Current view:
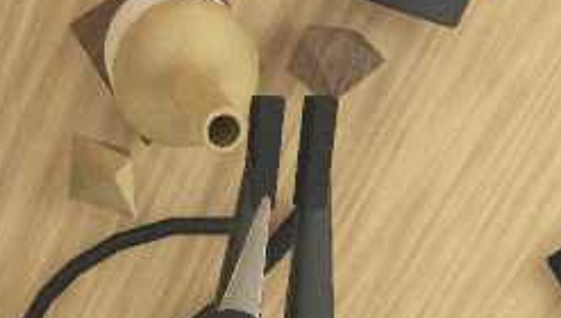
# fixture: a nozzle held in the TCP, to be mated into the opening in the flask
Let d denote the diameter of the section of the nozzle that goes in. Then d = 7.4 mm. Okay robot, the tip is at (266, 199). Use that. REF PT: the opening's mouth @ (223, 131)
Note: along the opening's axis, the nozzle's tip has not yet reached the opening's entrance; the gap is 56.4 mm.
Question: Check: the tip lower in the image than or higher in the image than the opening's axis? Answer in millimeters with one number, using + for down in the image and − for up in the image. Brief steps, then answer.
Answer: Tip at (266, 199), opening at (223, 131)
Gap along the axis ≈ 56.4 mm
Pushed straight in, it lands at (216, 124)
Its miss has a component of 7.1 px up in the image
Scale that way ≈ 4.07 px/mm
Offset = 7.1 / 4.07 = 1.7 mm
Answer: -1.7

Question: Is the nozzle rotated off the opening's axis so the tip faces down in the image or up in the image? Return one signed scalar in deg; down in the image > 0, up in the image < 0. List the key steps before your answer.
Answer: Tip at (266, 199)
30 mm back along its center line: (245, 287)
If it were straight, that would be at (305, 258)
The difference has a component of 33.2 px down in the image
At about 5.48 px/mm, that's 33.2 / 5.48 = 6.1 mm
Its back end leans asin(6.1 / 30) = 12° that way, so its tip points up in the image
Answer: -12

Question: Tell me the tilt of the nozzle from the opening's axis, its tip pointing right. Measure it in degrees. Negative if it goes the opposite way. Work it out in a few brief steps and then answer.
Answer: Tip at (266, 199)
30 mm back along its center line: (245, 287)
If it were straight, that would be at (305, 258)
The difference has a component of 54.1 px left
At about 5.84 px/mm, that's 54.1 / 5.84 = 9.3 mm
Its back end leans asin(9.3 / 30) = 18° that way, so its tip points right
Answer: 18
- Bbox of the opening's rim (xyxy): [207, 114, 240, 147]
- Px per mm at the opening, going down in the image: 4.1
